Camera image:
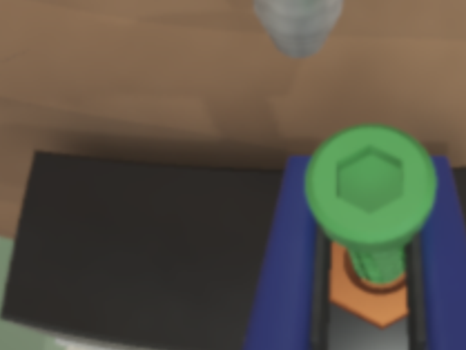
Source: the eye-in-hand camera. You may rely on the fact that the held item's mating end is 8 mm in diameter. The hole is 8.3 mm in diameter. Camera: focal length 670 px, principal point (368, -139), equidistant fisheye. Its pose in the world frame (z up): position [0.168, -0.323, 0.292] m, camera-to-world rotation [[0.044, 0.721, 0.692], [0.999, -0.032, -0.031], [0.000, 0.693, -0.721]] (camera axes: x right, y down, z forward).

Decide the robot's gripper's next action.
It's lined up and straight, so guide it straight in.

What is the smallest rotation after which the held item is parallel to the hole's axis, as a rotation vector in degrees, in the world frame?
[0, 0, 0]

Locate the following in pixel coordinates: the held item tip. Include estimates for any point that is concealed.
(380, 259)

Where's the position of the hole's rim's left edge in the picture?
(352, 260)

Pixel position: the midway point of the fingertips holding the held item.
(368, 188)

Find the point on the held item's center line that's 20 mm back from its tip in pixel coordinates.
(376, 225)

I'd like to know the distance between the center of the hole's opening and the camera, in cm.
10.3 cm

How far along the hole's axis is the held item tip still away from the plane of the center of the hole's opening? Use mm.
Hard to tell when looking along the axis: roughly 0 to 9 mm. A side view would help.

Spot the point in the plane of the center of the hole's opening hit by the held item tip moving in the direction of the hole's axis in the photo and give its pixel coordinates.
(380, 260)

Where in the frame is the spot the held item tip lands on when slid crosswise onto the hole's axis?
(380, 258)
